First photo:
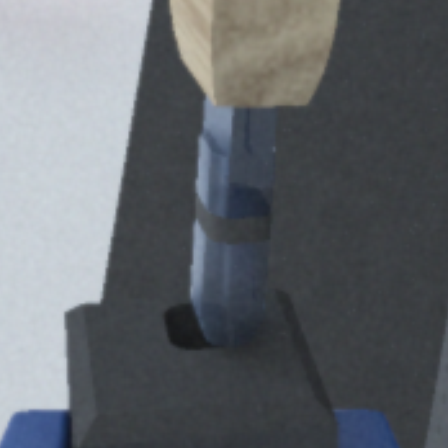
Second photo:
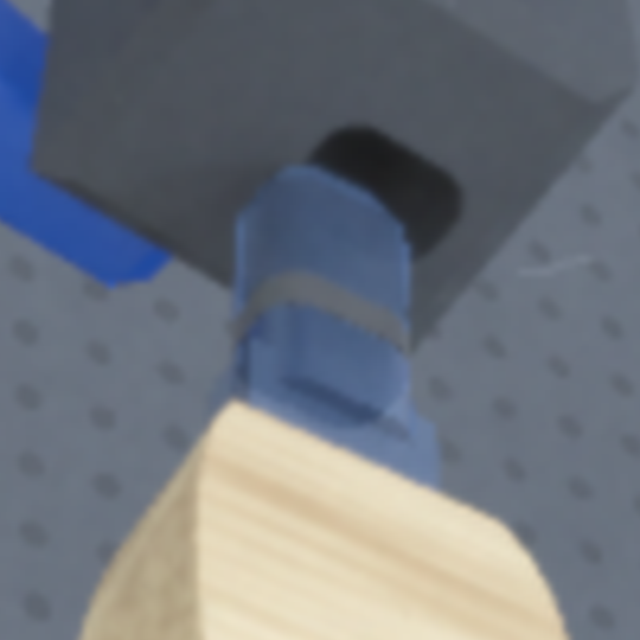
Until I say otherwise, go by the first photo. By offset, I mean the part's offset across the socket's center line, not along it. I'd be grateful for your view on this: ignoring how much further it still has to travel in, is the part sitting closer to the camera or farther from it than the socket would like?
closer
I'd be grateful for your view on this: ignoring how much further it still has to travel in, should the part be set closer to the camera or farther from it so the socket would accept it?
farther
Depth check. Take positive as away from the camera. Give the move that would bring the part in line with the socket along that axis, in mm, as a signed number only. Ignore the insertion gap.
+2
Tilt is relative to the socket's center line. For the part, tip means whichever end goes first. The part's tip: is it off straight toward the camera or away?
Toward, by 4°.
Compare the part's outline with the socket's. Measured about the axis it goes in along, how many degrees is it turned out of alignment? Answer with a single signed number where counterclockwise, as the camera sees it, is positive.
+4 degrees
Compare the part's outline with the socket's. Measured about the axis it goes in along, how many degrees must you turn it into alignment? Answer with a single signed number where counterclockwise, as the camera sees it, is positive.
-4 degrees
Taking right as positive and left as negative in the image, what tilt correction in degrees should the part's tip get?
4°
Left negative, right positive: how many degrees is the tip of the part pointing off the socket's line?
-4°
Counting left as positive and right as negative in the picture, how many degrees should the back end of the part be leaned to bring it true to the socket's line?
4°
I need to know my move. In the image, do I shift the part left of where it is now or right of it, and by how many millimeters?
Left of it, 3 mm
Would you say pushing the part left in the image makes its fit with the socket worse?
No
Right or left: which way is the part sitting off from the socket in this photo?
right
